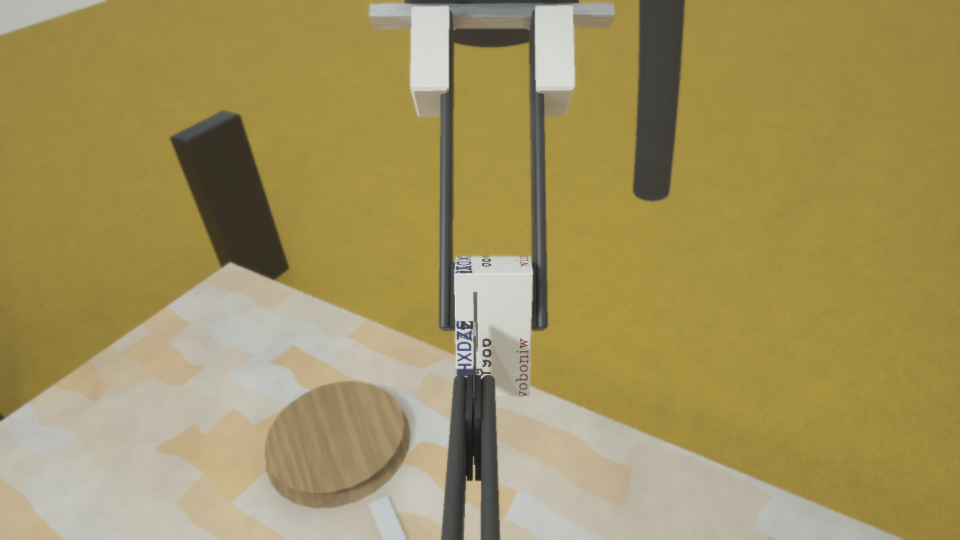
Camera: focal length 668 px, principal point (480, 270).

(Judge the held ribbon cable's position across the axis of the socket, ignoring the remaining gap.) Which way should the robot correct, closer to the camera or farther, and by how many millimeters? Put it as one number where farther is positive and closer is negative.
-9.2 mm
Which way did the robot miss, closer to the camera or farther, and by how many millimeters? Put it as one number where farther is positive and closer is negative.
+9.2 mm
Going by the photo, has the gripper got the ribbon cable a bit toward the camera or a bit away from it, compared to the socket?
A bit away from the camera, 9.2 mm.
